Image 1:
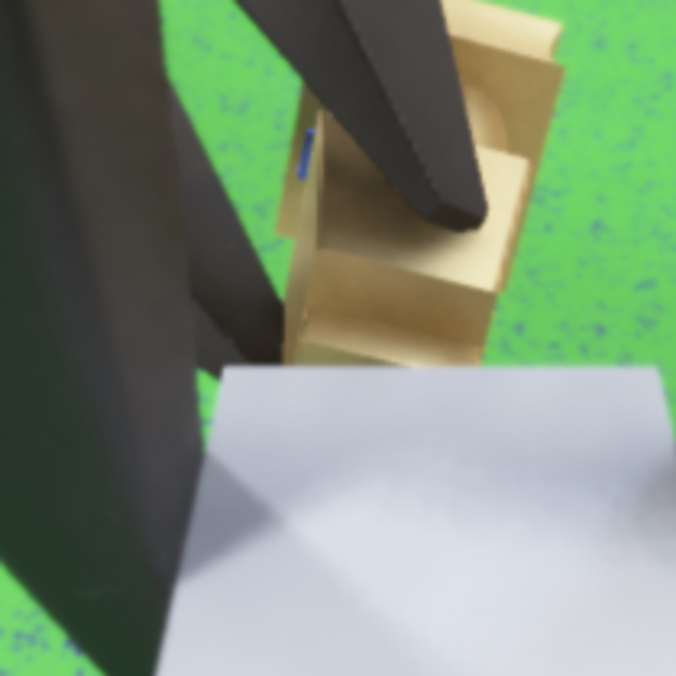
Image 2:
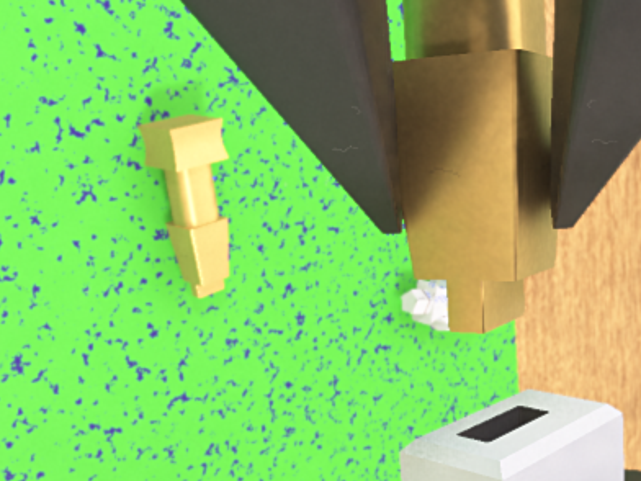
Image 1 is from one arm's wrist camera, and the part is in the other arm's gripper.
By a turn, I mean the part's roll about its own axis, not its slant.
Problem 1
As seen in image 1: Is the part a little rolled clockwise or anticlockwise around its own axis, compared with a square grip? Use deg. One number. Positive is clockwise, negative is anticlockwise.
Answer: -25.4
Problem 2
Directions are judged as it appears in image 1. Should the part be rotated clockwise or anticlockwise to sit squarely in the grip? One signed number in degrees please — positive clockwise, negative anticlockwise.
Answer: +25.4
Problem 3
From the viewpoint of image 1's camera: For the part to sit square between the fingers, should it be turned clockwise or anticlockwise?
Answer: clockwise
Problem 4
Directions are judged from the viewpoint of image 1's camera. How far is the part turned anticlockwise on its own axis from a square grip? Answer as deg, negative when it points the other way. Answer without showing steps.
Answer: +25.4
